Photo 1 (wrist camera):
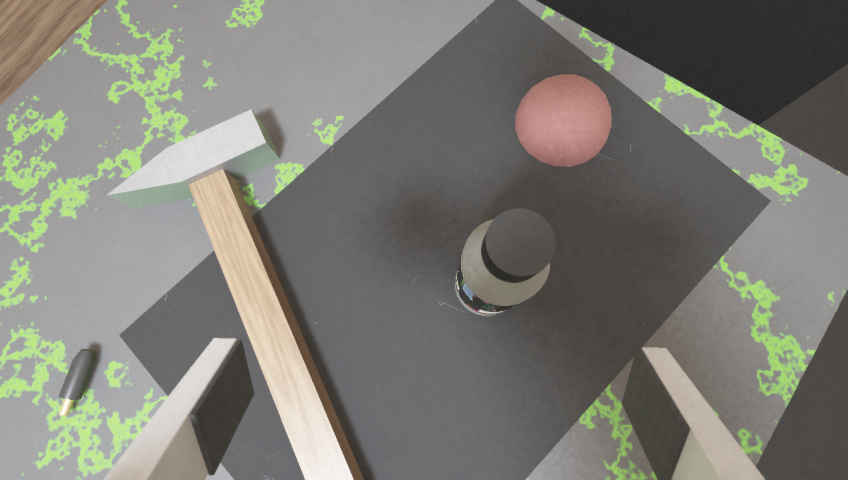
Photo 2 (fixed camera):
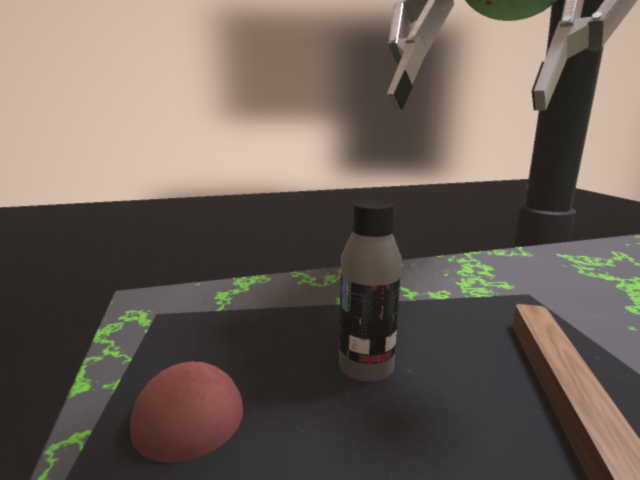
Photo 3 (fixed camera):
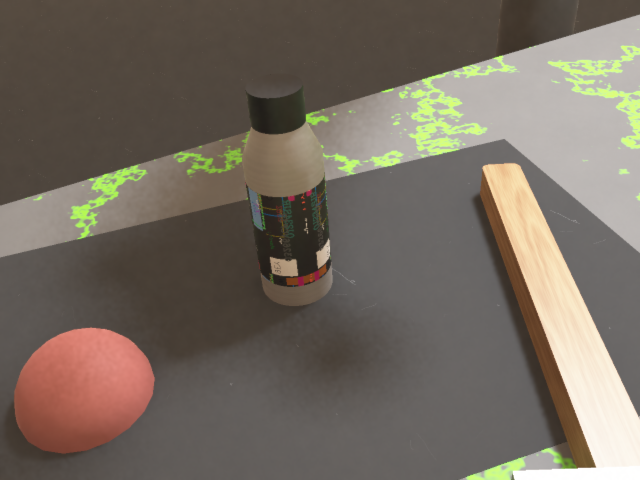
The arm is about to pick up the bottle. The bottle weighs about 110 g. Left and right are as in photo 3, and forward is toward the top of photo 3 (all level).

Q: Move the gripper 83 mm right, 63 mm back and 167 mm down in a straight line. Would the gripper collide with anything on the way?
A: No.
